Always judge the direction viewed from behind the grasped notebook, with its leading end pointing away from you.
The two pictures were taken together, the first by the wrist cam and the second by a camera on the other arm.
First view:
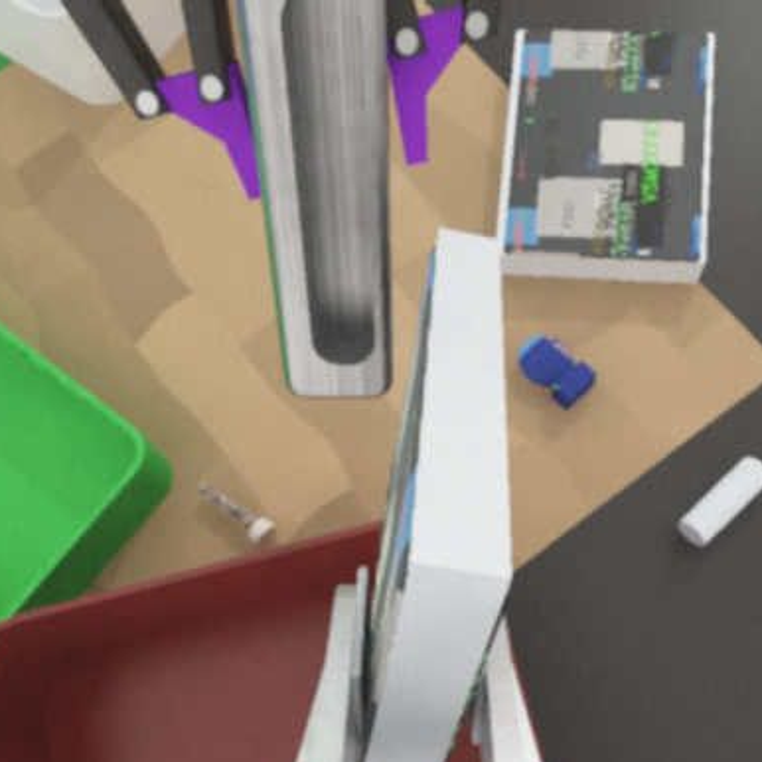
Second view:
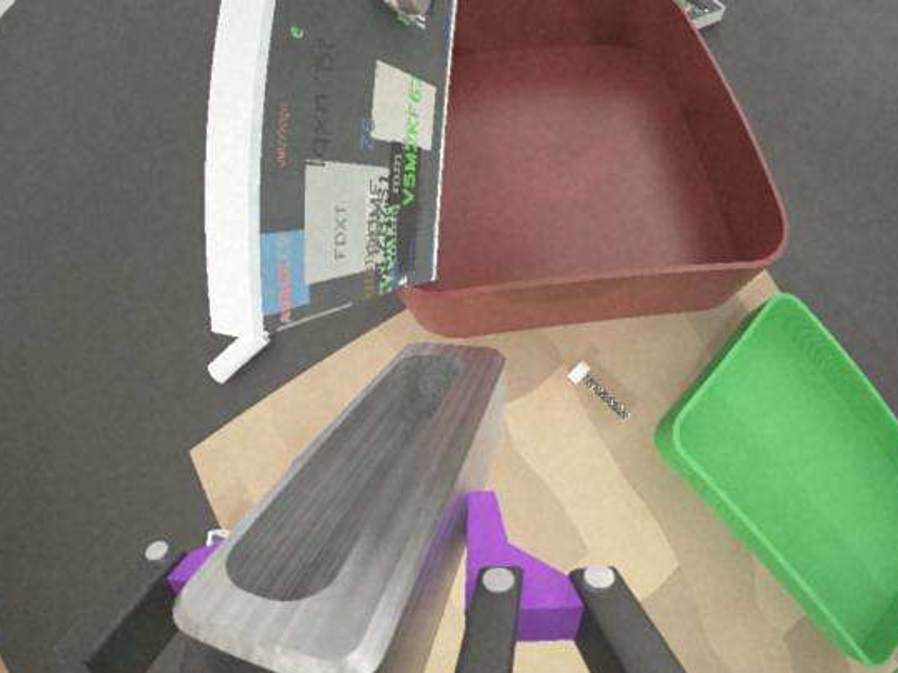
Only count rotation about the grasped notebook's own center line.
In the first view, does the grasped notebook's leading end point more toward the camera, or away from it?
away

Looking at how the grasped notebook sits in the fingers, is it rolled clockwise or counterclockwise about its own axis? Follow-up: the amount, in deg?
clockwise, 10 degrees
